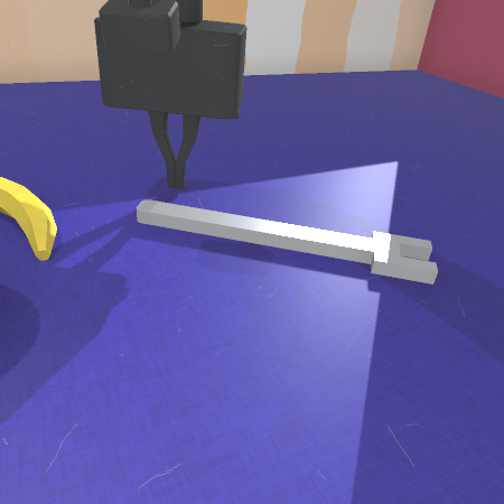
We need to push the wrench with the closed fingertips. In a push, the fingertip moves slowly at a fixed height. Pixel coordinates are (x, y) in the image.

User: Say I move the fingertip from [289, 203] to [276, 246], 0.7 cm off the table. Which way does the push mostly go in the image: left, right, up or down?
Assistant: down

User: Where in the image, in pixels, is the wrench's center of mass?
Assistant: [293, 237]

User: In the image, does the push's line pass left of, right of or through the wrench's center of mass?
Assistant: Left of it

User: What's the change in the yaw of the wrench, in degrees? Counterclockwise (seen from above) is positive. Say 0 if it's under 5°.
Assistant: 17
